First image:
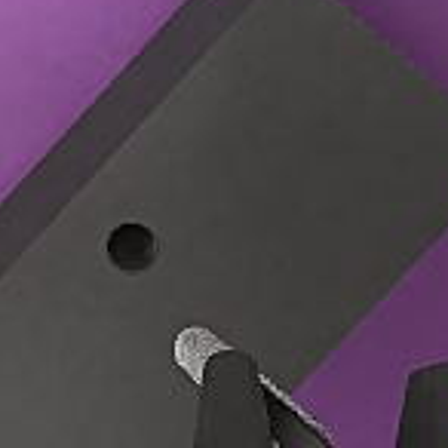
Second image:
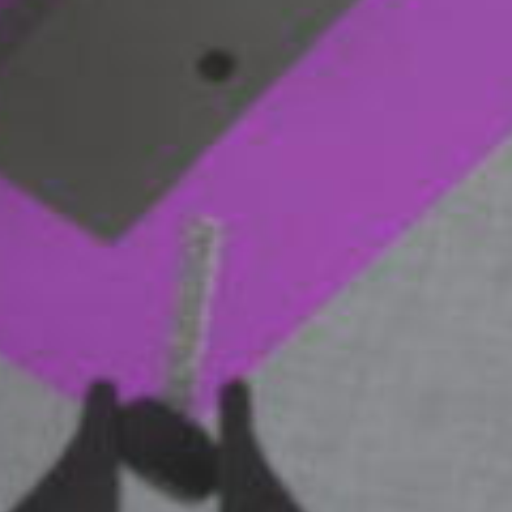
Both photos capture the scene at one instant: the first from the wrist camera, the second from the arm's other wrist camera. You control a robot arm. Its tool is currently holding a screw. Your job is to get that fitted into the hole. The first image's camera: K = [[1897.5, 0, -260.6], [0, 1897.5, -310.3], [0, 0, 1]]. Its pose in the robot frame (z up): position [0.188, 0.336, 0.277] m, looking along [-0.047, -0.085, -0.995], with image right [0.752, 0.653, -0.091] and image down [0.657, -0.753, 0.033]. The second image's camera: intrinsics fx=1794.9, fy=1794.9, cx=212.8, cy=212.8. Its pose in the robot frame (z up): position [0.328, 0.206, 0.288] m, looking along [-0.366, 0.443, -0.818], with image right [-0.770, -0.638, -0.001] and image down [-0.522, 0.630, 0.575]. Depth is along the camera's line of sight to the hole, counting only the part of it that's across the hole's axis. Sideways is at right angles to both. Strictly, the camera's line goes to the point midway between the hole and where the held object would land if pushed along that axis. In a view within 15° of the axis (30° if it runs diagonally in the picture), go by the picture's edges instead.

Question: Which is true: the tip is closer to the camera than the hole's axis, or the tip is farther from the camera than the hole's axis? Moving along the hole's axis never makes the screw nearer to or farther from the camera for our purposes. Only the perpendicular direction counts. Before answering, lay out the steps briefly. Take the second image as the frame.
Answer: The second image: tip at (205, 227), hole at (216, 65)
The first image: tip at (195, 348), hole at (132, 248)
Let g be the gap along the axis, d the offset away from the second image's camera, and s the offset to the right in the second image
s ≈ -1.4 mm
In the second image it looks 19.6 mm out along the axis: 0.51 g + 0.86 d = 19.6
In the first image it looks 9.5 mm out along the axis: 0.33 g - 0.88 d - 0.34 s = 9.5
Solving: g = 34.1 mm, d = 2.5 mm
Answer: farther
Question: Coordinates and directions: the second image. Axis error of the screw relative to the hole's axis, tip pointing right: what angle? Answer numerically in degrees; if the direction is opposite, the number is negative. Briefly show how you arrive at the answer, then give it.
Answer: Tip at (205, 227)
30 mm back along its center line: (173, 415)
If it were straight, that would be at (203, 388)
The difference has a component of 30.1 px left
At about 9.16 px/mm, that's 30.1 / 9.16 = 3.3 mm
Its back end leans asin(3.3 / 30) = 6° that way, so its tip points right
Answer: 6
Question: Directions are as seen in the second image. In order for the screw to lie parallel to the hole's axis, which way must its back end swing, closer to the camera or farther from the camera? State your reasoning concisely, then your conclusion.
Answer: Tip at (205, 227)
30 mm back along its center line: (173, 415)
If it were straight, that would be at (203, 388)
The difference has a component of 30.4 px farther from the camera
At about 6.94 px/mm, that's 30.4 / 6.94 = 4.4 mm
Its back end leans asin(4.4 / 30) = 8° that way, so its tip points closer to the camera
Answer: closer
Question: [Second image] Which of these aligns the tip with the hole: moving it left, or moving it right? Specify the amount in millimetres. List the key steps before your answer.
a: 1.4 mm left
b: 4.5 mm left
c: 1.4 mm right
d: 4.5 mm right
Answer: Tip at (205, 227), hole at (216, 65)
Gap along the axis ≈ 34.5 mm
Pushed straight in, it lands at (206, 81)
Its miss has a component of 10.4 px left
Scale that way ≈ 7.28 px/mm
Offset = 10.4 / 7.28 = 1.4 mm
Answer: c
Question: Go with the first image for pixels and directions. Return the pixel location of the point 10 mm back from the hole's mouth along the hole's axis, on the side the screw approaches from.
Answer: (144, 280)
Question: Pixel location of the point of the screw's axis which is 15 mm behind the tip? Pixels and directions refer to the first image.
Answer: (244, 393)
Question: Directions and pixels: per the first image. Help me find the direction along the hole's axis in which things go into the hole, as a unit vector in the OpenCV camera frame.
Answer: [0.09, -0.03, 1.00]
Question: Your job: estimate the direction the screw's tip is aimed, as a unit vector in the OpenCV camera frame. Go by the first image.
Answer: [-0.02, 0.11, 0.99]
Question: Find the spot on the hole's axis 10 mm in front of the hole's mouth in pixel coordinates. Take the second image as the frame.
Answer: (216, 104)
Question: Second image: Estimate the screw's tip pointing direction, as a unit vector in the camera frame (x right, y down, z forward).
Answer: [0.11, -0.68, 0.72]
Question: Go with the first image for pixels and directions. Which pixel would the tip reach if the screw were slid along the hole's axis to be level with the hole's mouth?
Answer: (147, 225)
